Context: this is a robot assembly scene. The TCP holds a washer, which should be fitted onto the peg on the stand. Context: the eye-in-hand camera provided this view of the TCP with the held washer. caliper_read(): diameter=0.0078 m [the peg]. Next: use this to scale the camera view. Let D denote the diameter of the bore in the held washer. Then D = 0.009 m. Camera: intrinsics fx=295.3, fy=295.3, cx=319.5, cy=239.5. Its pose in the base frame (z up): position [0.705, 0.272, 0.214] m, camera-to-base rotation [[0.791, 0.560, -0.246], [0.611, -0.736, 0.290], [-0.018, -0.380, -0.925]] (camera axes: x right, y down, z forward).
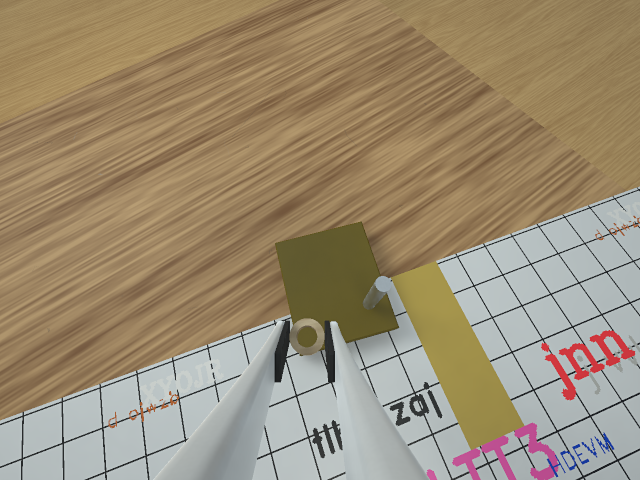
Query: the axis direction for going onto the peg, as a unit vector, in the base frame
[0.00, 0.00, -1.00]
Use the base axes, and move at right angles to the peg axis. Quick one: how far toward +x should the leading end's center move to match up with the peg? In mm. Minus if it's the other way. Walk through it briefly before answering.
Move to the right ≈ 36.2 mm, along [0.79, 0.61, 0.00]
Move toward the bottom of the picture ≈ -24.6 mm, along [0.61, -0.79, 0.00]
x: 36.2 × 0.79 + -24.6 × 0.61 = 13.6 mm
Answer: 13.6
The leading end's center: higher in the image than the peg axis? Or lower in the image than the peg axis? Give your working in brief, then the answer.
Leading end at (307, 337), peg at (383, 283)
Gap along the axis ≈ 0.3 mm
Pushed straight on, it lands at (307, 337)
Its miss has a component of 53.4 px toward the bottom of the picture
Scale that way ≈ 2.17 px/mm
Offset = 53.4 / 2.17 = 24.6 mm
Answer: Lower
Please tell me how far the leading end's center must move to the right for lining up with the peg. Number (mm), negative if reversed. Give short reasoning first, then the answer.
Leading end at (307, 337), peg at (383, 283)
Gap along the axis ≈ 0.3 mm
Pushed straight on, it lands at (307, 337)
Its miss has a component of 77.6 px to the left
Scale that way ≈ 2.14 px/mm
Offset = 77.6 / 2.14 = 36.3 mm
Answer: 36.3
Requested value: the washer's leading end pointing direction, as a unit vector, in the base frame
[-0.01, -0.02, -1.00]
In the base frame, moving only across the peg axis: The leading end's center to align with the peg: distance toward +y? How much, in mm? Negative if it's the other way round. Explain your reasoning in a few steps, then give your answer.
Move to the right ≈ 36.2 mm, along [0.79, 0.61, 0.00]
Move toward the bottom of the picture ≈ -24.6 mm, along [0.61, -0.79, 0.00]
y: 36.2 × 0.61 + -24.6 × -0.79 = 41.5 mm
Answer: 41.5
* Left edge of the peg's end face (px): (375, 283)
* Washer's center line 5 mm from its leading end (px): (307, 336)
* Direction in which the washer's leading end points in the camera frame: [0.00, 0.39, 0.92]
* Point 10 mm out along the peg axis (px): (387, 278)
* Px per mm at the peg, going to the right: 2.1
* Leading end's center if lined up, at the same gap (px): (383, 283)
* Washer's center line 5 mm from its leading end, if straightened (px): (306, 336)
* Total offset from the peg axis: 43.8 mm
